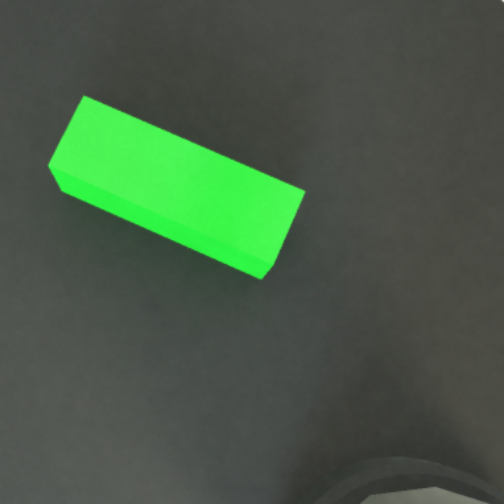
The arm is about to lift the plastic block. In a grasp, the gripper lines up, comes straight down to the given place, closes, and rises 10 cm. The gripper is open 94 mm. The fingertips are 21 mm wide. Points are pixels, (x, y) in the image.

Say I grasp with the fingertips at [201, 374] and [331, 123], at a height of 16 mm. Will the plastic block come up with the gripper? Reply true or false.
true
